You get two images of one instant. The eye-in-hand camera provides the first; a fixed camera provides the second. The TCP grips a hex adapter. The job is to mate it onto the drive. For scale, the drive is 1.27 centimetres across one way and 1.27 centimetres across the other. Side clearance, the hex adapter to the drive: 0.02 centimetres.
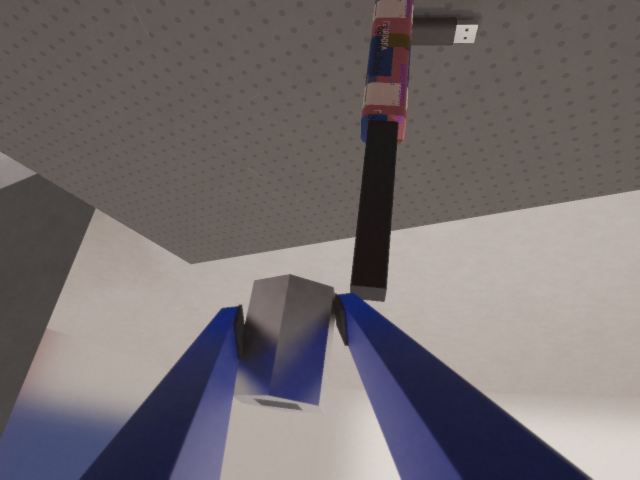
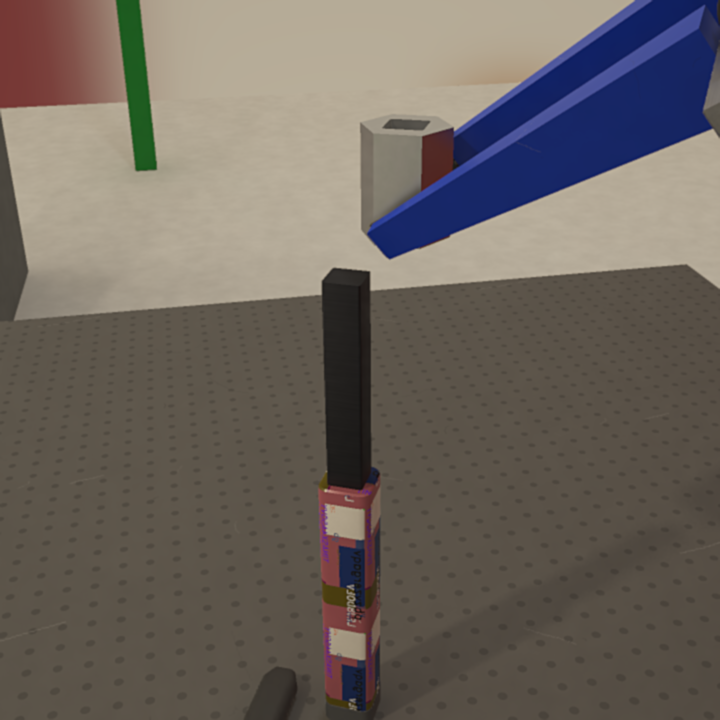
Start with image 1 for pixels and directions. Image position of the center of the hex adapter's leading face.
(296, 292)

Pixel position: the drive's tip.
(367, 293)

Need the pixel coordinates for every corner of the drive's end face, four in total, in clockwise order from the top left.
(349, 285), (387, 288), (384, 302), (350, 298)

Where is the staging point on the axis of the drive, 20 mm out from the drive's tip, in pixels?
(362, 349)

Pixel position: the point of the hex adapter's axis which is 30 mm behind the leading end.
(281, 384)

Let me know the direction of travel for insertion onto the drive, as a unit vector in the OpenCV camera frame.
[0.13, -0.89, 0.44]

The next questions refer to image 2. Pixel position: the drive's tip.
(346, 276)

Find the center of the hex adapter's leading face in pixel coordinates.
(405, 234)

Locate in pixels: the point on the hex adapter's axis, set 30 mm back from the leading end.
(406, 142)

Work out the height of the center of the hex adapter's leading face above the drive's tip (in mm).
7.1 mm

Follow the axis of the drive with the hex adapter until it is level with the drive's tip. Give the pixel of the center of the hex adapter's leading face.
(404, 254)

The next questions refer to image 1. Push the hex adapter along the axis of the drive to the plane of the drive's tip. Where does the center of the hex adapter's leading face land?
(300, 272)

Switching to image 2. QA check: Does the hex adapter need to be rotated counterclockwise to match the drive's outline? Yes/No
No

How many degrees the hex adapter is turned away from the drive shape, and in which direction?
2° counterclockwise

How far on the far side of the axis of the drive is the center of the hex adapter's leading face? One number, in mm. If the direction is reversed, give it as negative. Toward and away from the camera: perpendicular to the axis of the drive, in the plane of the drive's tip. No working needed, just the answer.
18.7

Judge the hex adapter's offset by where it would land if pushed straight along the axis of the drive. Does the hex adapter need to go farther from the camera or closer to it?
Closer to the camera, by 18.7 mm.

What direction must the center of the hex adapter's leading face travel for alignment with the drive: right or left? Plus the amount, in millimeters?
Left, 18.8 mm
